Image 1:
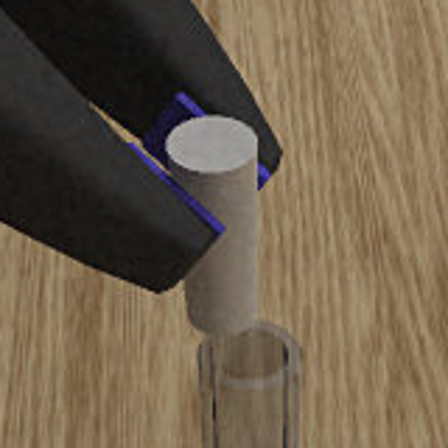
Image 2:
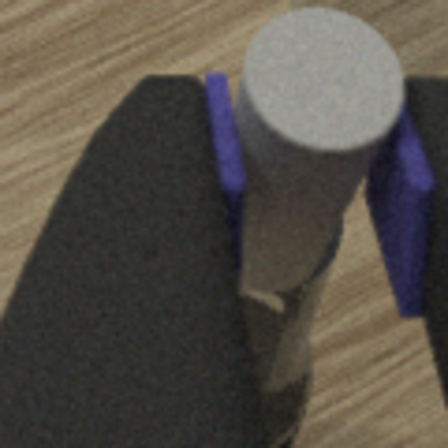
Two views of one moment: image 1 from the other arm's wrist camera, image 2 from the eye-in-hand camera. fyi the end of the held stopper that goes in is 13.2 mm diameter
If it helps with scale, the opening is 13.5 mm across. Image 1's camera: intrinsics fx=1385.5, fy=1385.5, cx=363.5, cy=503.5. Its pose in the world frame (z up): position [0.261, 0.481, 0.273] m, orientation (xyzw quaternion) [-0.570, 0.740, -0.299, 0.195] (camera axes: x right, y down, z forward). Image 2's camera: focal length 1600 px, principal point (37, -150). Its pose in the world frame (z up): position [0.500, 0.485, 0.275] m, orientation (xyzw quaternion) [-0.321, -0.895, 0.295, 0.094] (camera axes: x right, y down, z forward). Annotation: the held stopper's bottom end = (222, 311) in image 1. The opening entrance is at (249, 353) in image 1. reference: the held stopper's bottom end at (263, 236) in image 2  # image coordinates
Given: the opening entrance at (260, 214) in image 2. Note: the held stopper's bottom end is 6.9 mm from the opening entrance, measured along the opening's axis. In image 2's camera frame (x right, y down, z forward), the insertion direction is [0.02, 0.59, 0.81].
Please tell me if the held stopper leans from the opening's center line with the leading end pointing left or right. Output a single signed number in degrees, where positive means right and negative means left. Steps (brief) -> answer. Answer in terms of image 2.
Leading end at (263, 236)
30 mm back along its center line: (313, 102)
If it were straight, that would be at (295, 105)
The difference has a component of 17.6 px right
At about 11.39 px/mm, that's 17.6 / 11.39 = 1.5 mm
Its top leans asin(1.5 / 30) = 3° that way, so its leading end points left
Answer: -3
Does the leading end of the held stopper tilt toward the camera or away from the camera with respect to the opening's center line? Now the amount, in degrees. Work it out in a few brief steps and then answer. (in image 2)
Leading end at (263, 236)
30 mm back along its center line: (313, 102)
If it were straight, that would be at (295, 105)
The difference has a component of 6.9 px away from the camera
At about 9.92 px/mm, that's 6.9 / 9.92 = 0.7 mm
Its top leans asin(0.7 / 30) = 1° that way, so its leading end points toward the camera
Answer: toward, 1°
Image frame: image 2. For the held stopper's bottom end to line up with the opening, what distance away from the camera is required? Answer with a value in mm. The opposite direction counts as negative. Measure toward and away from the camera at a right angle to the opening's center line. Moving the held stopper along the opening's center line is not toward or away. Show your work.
Image 2: leading end at (263, 236), opening at (260, 214)
Image 1: leading end at (222, 311), opening at (249, 353)
Let g be the gap along the axis, d the offset away from image 2's camera, and s the offset to the right in image 2
s ≈ 0.9 mm
In image 2 it looks -2.2 mm out along the axis: 0.41 g + 0.91 d - 0.01 s = -2.2
In image 1 it looks 7.3 mm out along the axis: 0.74 g - 0.46 d - 0.49 s = 7.3
Solving: g = 7.0 mm, d = -5.6 mm
Answer: +5.6
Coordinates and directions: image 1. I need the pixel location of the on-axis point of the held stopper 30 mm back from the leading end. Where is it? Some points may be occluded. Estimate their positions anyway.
(213, 170)
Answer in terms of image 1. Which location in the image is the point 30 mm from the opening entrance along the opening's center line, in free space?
(247, 212)
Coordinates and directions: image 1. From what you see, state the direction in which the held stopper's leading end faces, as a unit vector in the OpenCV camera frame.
[-0.04, 0.62, 0.78]
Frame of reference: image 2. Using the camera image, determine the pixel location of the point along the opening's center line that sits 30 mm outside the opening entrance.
(289, 86)
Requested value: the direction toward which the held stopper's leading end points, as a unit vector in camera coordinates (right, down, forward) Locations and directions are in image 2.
[-0.03, 0.59, 0.80]
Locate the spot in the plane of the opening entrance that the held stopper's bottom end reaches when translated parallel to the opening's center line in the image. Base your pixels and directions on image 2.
(257, 262)
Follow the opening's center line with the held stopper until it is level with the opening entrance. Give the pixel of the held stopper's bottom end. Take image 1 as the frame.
(223, 341)
